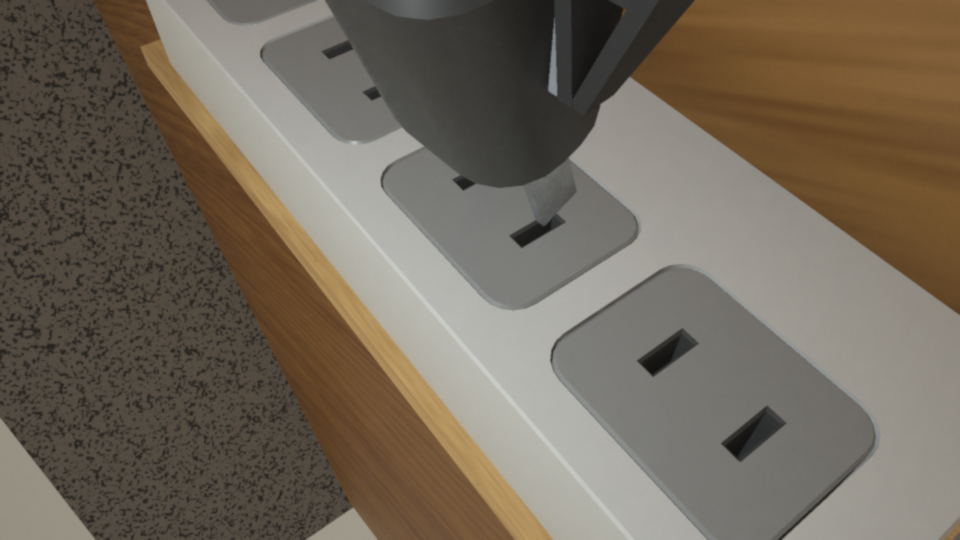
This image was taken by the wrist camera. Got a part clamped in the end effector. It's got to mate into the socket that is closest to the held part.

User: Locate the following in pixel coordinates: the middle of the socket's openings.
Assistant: [507, 200]

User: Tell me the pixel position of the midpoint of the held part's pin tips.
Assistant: [521, 180]

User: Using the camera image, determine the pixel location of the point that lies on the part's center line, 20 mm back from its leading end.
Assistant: [490, 93]

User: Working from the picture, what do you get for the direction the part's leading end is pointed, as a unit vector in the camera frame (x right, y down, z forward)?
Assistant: [0.22, 0.36, 0.91]

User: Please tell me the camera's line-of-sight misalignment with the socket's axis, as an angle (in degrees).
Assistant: 43.4

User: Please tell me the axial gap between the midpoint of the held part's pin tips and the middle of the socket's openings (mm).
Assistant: 2.5

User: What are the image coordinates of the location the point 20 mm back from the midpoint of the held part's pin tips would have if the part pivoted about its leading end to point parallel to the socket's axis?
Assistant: [529, 53]

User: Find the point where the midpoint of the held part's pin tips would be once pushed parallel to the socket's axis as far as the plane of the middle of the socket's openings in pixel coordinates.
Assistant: [520, 193]

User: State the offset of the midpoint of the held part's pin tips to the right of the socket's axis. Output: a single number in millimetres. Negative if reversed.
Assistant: 1.7

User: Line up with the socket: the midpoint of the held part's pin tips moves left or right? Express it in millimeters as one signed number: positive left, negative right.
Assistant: 1.7

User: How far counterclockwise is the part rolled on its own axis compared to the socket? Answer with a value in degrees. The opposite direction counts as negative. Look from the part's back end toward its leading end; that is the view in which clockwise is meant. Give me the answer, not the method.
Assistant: 6.3

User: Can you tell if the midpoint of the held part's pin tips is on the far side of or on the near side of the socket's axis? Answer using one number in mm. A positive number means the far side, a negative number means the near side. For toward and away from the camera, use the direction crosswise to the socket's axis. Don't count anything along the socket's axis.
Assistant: 1.5

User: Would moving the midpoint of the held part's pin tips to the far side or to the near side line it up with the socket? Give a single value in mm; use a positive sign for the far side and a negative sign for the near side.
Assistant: -1.5

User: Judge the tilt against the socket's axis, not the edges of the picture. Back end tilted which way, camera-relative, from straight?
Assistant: Toward the camera.

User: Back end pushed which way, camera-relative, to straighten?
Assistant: Away from the camera.

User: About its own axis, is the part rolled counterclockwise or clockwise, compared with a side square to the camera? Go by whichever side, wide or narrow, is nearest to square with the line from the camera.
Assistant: counterclockwise

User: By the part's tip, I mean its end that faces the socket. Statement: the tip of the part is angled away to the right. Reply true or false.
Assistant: true

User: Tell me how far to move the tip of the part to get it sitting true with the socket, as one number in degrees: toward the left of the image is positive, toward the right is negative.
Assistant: 11.7°
